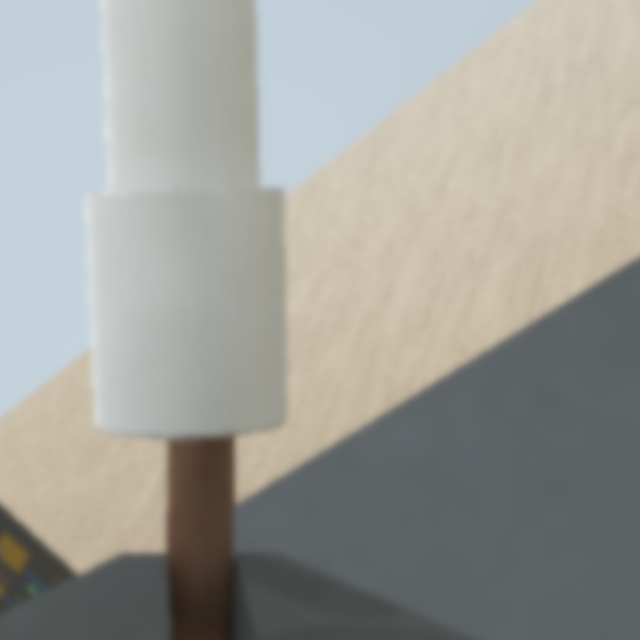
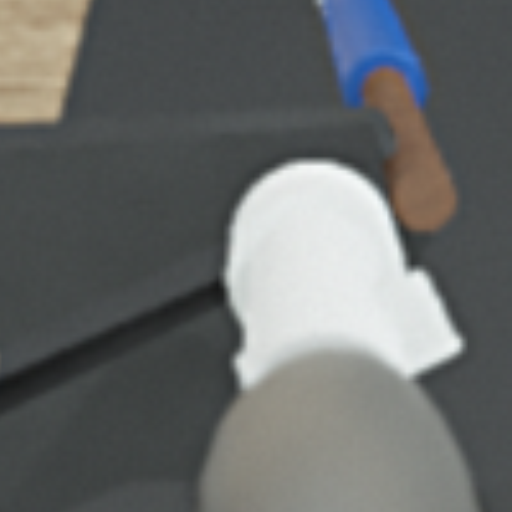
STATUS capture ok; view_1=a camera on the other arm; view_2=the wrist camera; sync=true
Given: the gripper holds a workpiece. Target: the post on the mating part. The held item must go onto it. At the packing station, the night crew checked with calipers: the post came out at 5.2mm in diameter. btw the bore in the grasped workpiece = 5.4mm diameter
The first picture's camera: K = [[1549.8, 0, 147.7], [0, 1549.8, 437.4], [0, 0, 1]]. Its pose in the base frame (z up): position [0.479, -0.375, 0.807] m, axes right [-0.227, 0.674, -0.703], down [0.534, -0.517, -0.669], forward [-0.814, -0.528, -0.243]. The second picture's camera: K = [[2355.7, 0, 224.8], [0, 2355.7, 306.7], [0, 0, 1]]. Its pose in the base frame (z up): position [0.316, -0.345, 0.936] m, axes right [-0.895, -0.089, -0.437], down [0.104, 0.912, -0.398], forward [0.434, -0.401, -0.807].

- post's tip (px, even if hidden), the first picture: (201, 407)
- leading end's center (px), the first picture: (191, 423)
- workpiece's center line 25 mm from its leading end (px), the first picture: (180, 44)
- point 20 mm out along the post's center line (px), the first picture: (202, 131)
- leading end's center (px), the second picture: (312, 242)
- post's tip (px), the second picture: (423, 200)
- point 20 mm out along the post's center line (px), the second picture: (441, 250)
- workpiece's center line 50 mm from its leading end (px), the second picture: (325, 380)
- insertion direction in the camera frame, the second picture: [0.02, -0.23, 0.97]
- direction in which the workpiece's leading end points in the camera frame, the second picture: [0.02, -0.19, 0.98]
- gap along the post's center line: 0.4 mm
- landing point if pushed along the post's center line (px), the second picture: (312, 241)
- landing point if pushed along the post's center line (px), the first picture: (191, 429)

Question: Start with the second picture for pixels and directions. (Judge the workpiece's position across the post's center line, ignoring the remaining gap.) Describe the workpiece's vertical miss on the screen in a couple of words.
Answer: Too far down

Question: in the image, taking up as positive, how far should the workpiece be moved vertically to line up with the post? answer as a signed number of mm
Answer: +3.5 mm

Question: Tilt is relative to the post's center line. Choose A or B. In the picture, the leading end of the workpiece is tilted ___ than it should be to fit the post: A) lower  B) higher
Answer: A

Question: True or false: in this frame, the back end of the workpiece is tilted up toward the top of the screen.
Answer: True
